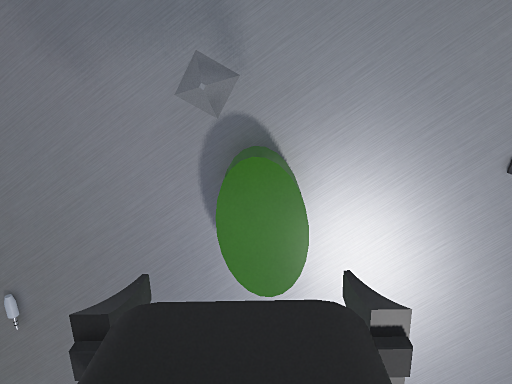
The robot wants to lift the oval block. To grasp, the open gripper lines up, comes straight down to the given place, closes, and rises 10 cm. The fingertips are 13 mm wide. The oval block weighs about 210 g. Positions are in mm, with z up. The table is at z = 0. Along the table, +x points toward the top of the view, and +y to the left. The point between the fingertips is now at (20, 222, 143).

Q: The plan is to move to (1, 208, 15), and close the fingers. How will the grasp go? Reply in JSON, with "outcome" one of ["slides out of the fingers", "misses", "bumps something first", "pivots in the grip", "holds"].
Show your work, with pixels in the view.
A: Open fingertips: (215, 221) and (327, 218)
Their height above the table: 15 mm
Way in: clear.
The fingers overlap it by 25 mm from their tips.
Width at the pads: 66 mm
Once gripped, the pads press on it head-on.
Weight: about 210 g
Center of mass: (262, 220), 2 mm horizontally from the middle of where it's gripped
The pads can hold that.
Answer: {"outcome": "holds"}

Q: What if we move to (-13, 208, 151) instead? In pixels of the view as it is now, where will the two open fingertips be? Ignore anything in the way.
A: (181, 359) and (372, 357)

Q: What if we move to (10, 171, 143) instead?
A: (262, 306) and (453, 303)
